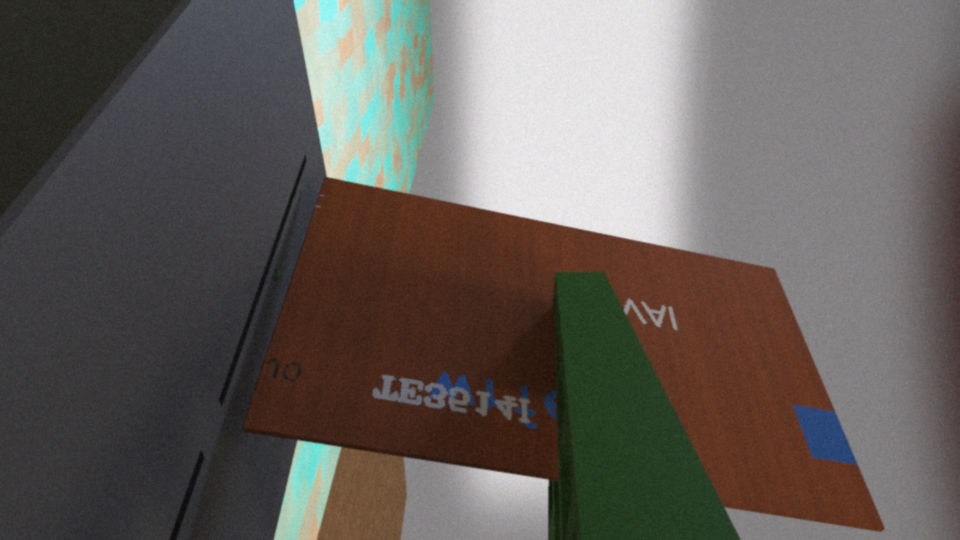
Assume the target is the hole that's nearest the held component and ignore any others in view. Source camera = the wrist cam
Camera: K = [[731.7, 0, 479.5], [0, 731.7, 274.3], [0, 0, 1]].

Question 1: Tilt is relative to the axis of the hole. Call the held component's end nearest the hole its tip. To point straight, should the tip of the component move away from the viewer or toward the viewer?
away

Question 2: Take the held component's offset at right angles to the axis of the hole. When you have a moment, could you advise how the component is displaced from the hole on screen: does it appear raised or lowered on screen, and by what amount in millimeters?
Lowered, 4 mm

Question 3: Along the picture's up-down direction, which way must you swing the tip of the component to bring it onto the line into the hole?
Downward

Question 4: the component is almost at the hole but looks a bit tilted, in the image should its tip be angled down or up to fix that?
its tip should be angled down.
